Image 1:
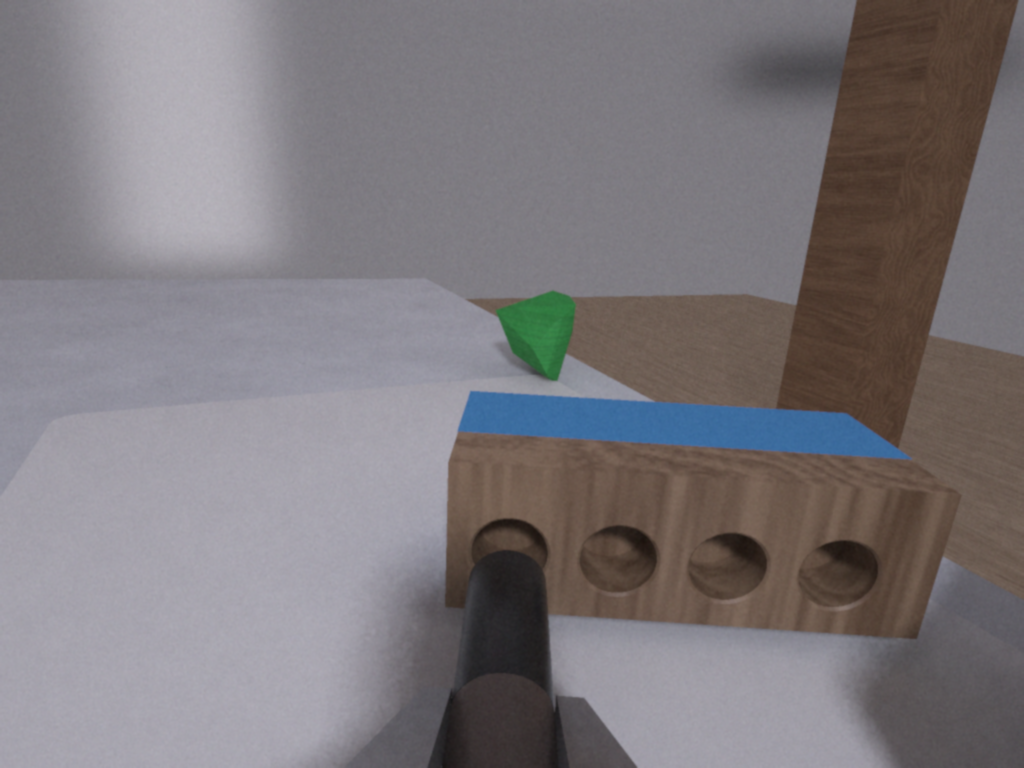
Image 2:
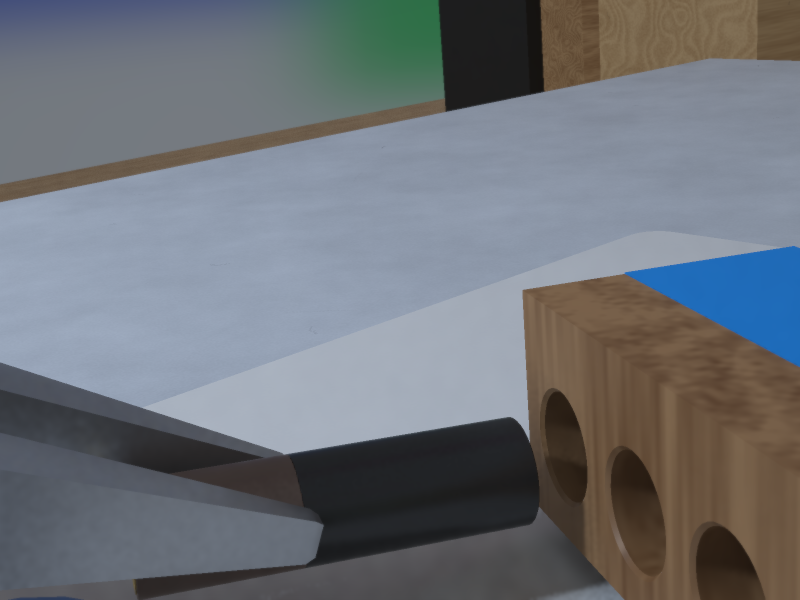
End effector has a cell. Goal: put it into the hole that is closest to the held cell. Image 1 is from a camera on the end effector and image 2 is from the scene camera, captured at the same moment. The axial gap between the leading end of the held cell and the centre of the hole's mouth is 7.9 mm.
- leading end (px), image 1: (507, 583)
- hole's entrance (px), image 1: (509, 554)
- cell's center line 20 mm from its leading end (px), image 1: (505, 642)
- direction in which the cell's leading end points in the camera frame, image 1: [0.02, -0.28, 0.96]
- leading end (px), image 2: (519, 470)
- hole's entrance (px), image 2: (562, 447)
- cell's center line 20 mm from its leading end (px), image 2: (406, 490)
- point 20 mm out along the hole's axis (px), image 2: (450, 468)
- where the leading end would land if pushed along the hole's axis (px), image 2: (563, 461)
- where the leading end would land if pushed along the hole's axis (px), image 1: (508, 563)
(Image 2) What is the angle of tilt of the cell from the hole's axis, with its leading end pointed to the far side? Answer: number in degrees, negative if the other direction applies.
+1
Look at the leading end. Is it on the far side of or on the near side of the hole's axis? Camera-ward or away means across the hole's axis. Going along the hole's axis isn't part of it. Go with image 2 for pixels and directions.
far side
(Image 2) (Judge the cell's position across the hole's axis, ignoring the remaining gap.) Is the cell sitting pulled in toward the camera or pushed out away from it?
Pushed out away from the camera, 1 mm.
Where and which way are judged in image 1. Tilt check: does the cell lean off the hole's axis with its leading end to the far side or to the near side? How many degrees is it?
far side, 1°
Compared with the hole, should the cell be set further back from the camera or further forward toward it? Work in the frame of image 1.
Further forward
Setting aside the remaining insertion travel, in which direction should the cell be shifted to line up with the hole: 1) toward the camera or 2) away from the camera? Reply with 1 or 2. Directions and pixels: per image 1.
1
